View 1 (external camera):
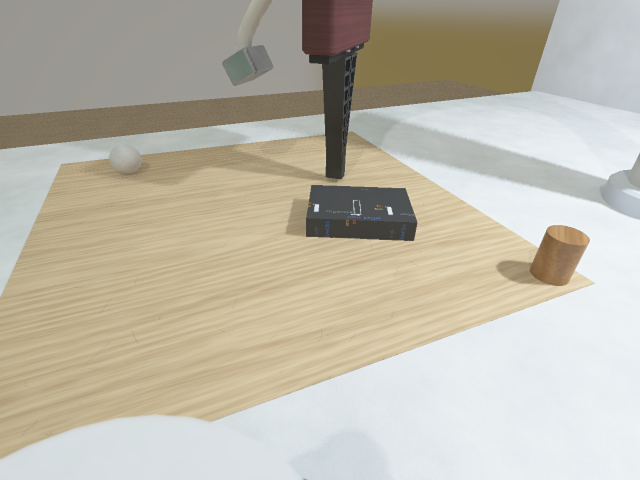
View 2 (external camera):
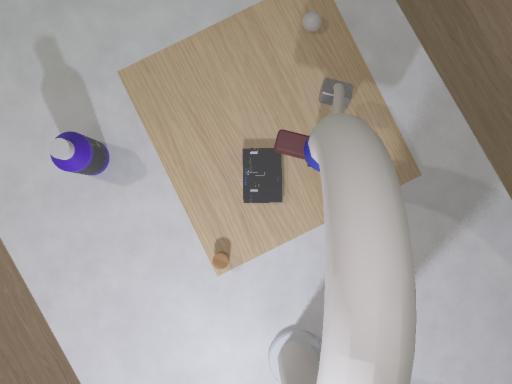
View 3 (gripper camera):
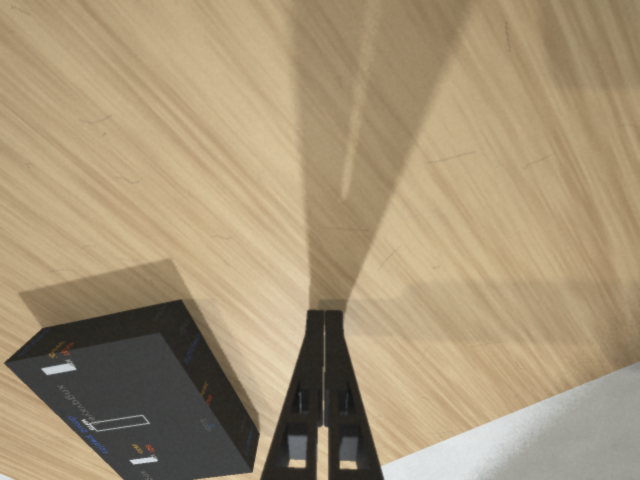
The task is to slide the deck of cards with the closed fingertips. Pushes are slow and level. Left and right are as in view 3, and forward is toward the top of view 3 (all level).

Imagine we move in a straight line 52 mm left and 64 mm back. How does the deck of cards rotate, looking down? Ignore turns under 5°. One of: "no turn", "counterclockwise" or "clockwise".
clockwise

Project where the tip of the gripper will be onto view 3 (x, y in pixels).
(213, 428)
